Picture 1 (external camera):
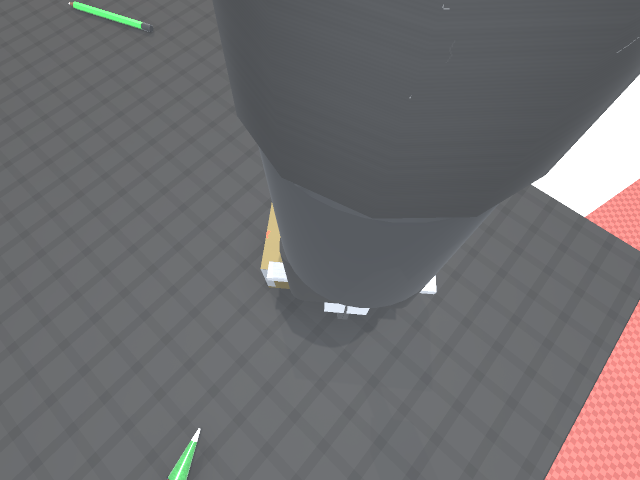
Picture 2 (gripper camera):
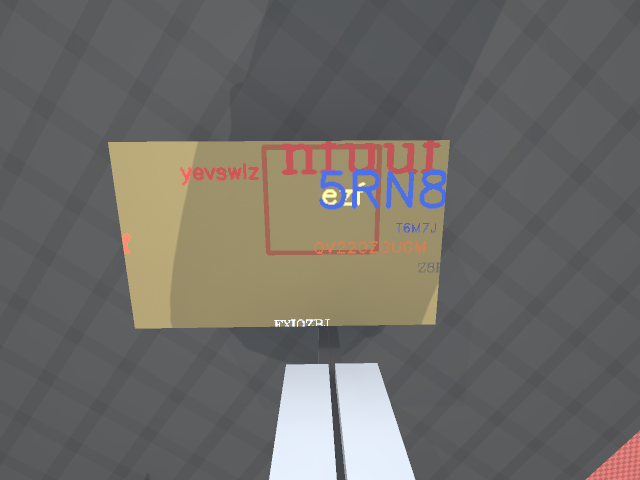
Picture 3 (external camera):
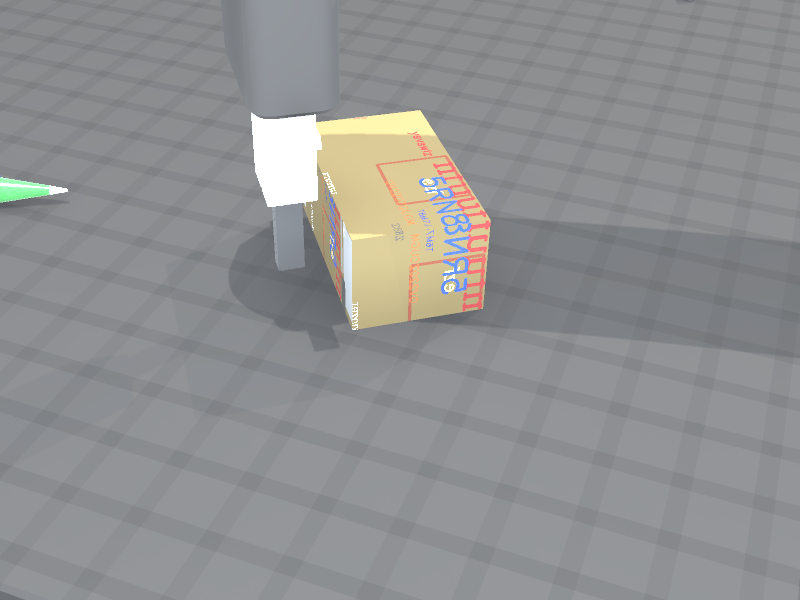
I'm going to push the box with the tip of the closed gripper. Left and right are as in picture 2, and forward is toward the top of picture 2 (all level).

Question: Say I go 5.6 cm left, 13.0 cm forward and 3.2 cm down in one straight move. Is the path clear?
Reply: No
